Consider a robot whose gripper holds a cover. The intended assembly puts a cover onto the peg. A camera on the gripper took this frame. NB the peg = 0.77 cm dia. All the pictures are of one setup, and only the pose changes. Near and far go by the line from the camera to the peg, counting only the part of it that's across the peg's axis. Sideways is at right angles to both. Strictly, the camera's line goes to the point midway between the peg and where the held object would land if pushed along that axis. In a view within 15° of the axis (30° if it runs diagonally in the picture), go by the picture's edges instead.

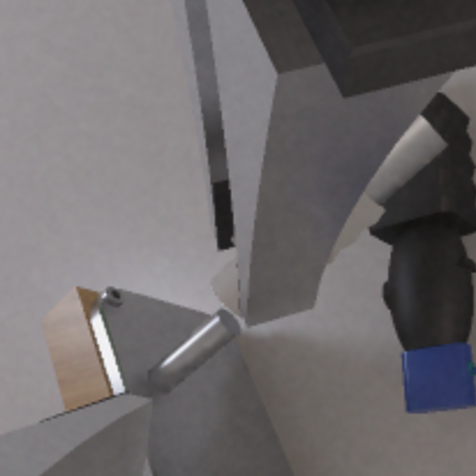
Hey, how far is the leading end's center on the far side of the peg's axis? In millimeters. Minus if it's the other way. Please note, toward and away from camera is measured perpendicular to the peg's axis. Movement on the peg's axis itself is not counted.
1.8
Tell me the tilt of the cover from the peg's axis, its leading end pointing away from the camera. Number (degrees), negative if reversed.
-7
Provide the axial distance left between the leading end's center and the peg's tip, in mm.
3.1 mm

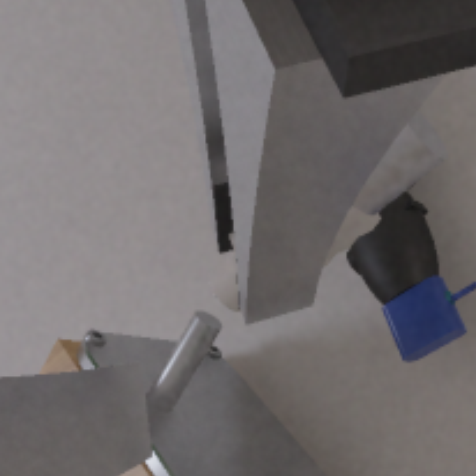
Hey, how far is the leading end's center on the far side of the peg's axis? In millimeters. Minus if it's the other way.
2.1
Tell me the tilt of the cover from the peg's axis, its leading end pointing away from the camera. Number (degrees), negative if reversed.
15
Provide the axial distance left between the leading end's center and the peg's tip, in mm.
8.2 mm

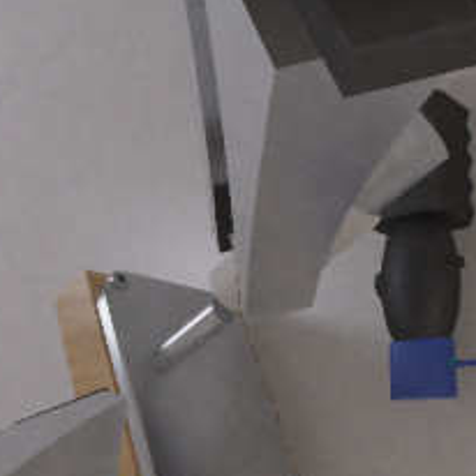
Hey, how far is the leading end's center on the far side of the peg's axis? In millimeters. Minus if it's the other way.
-4.0
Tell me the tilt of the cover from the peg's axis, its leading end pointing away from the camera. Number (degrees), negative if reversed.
0
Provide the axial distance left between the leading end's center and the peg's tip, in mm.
7.4 mm

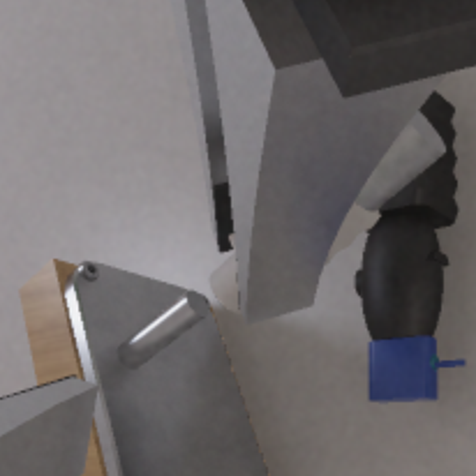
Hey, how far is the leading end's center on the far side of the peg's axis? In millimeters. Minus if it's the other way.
3.6
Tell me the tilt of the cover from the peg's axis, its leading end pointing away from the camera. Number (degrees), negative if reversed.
1
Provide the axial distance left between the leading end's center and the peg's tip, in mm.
6.5 mm

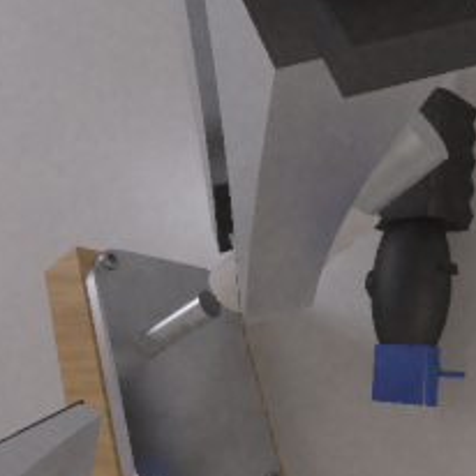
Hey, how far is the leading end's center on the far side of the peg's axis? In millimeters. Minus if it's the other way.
-2.2
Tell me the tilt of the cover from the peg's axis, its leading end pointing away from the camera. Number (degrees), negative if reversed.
-4
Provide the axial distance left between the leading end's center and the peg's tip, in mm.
8.5 mm

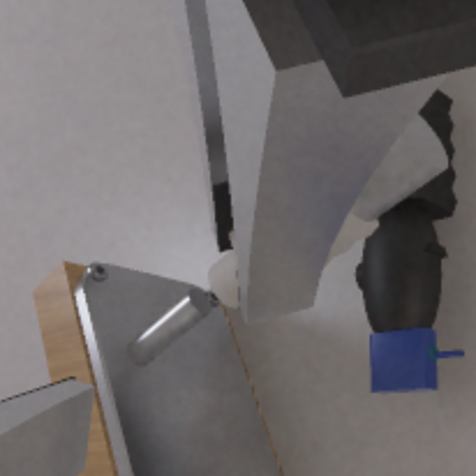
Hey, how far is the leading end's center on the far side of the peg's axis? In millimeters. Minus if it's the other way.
0.4
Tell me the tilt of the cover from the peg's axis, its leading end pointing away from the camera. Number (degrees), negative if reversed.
4
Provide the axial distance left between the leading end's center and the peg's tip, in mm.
8.5 mm

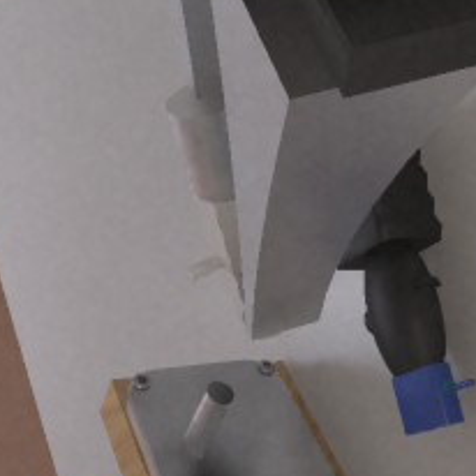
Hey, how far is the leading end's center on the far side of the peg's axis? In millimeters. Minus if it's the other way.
2.0
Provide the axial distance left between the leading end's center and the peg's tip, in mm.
27.6 mm

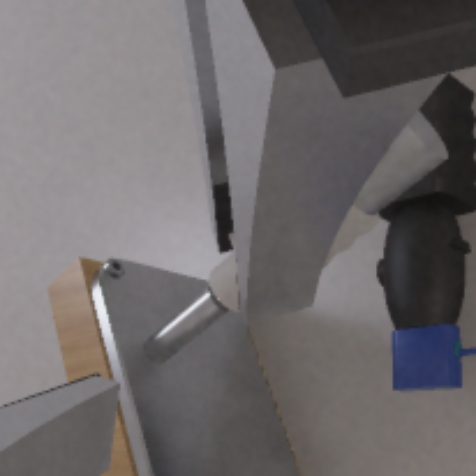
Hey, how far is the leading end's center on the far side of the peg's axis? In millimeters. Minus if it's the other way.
0.0
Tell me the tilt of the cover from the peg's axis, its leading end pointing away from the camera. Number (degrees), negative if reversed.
0
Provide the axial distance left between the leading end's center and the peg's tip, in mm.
2.9 mm
